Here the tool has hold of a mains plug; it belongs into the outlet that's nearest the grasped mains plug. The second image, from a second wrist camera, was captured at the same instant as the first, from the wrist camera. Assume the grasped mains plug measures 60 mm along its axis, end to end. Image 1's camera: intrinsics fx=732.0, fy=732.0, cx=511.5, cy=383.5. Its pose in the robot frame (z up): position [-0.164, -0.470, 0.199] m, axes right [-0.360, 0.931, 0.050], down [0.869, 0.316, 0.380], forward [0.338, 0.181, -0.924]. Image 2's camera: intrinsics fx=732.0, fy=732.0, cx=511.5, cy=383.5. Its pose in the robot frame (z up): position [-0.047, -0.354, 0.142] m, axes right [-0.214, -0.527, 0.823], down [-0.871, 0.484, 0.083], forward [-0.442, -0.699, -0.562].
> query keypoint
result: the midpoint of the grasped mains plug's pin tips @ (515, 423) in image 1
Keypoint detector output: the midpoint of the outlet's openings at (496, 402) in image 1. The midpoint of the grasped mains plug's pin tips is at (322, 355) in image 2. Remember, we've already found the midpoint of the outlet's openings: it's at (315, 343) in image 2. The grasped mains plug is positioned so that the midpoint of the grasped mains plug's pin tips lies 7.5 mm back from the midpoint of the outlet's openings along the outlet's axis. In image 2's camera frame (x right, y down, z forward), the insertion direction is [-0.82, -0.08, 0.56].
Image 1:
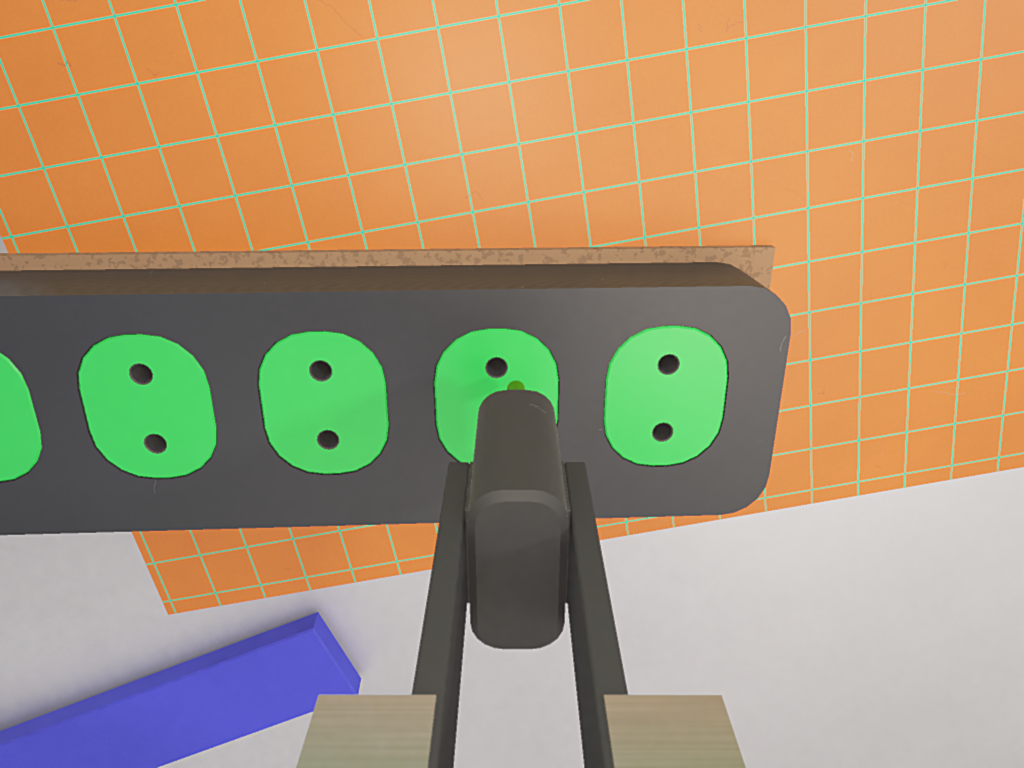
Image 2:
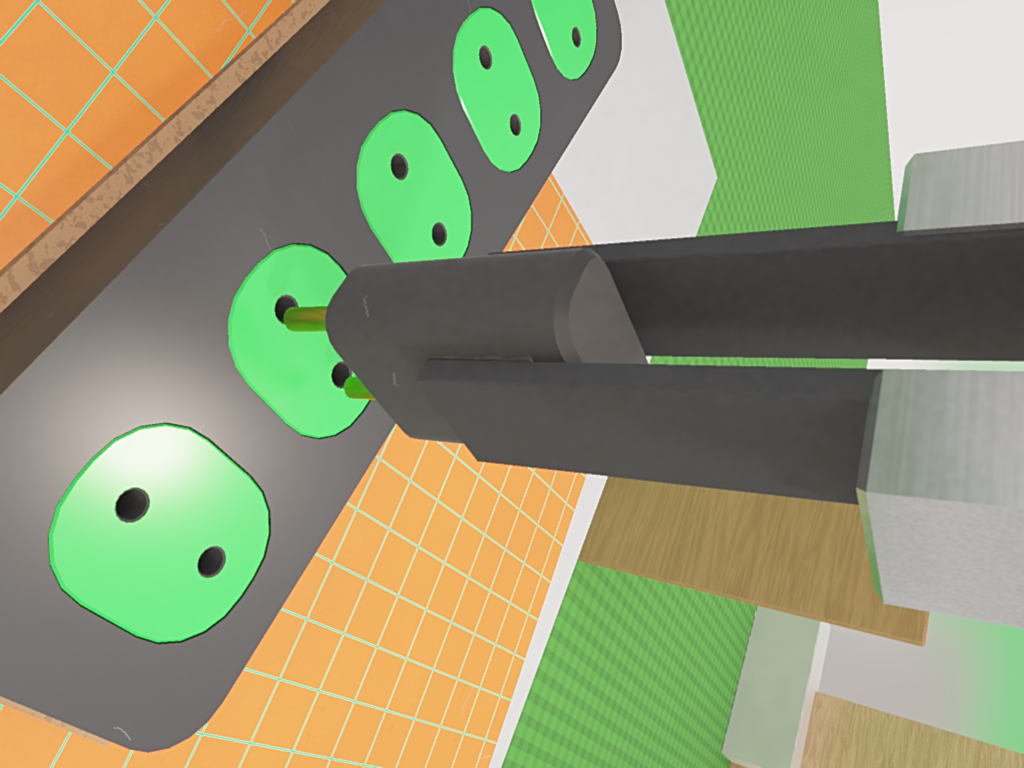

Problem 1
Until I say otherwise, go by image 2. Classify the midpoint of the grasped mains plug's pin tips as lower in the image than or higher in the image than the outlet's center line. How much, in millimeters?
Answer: 2.0 mm lower

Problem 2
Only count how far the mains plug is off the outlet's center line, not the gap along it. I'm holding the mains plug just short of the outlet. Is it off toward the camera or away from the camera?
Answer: It's off toward the camera.

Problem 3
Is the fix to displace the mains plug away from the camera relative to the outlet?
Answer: Yes

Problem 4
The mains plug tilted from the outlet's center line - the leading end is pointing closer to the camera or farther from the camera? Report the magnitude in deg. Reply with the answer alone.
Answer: 1° closer

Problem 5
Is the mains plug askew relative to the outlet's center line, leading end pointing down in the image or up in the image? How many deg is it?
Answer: 3° down
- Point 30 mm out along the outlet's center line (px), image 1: (501, 458)
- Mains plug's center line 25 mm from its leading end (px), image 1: (516, 474)
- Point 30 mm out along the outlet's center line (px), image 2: (431, 352)
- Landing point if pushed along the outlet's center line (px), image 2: (295, 352)
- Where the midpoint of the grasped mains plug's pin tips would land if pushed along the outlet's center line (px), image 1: (514, 410)

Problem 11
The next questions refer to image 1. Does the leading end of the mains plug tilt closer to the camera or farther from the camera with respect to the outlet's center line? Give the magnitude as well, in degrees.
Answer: 1° closer
